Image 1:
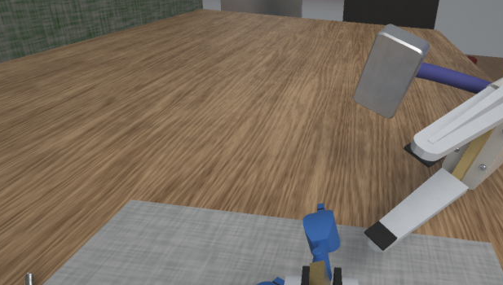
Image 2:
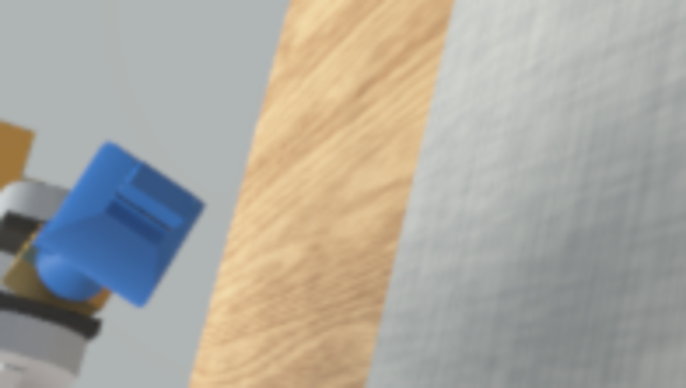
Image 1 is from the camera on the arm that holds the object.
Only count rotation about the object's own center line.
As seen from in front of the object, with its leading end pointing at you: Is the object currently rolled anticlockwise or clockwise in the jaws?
Clockwise
